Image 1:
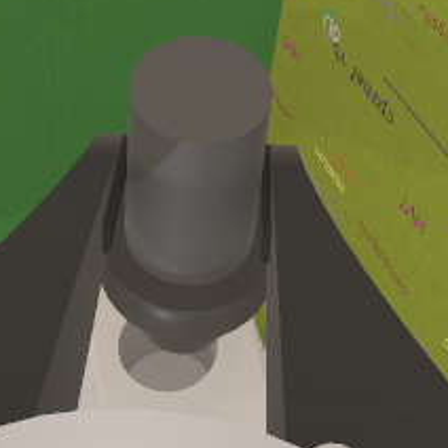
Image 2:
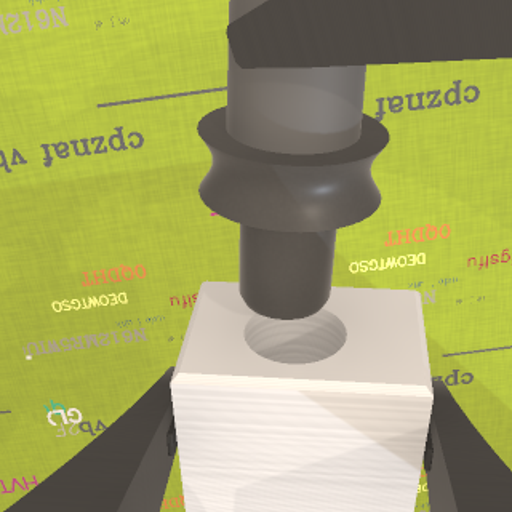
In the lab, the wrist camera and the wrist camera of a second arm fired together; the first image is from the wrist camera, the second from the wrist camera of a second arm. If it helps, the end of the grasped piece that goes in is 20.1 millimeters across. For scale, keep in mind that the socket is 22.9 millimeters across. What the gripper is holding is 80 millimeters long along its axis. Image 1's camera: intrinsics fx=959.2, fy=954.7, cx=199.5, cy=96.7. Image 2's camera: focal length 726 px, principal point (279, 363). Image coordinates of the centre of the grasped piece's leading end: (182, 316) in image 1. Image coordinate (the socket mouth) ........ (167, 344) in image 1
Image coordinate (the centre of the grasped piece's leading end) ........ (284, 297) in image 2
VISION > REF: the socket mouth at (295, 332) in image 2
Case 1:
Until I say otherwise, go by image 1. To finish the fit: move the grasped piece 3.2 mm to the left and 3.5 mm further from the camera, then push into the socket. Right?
No. That move goes the wrong way. Move the grasped piece 3.2 mm to the left and 3.5 mm nearer to the camera. Then guide it straight in.
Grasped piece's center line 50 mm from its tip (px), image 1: (192, 192)
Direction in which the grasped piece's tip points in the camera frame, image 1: [-0.05, 0.65, 0.76]
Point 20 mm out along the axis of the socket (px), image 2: (296, 253)
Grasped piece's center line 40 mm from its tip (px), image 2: (294, 115)
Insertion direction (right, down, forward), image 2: [0.00, 0.79, 0.62]
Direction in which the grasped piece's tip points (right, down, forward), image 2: [-0.04, 0.80, 0.60]
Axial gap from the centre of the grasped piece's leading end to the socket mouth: 6.6 mm
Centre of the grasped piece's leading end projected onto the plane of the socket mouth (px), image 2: (284, 321)
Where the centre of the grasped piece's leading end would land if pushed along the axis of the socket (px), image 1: (182, 331)
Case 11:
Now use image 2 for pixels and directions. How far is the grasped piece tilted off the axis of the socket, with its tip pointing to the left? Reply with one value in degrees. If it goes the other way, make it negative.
2.4
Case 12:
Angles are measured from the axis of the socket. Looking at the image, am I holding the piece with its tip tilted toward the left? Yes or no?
Yes
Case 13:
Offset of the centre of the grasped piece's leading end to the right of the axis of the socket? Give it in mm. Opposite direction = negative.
-2.5
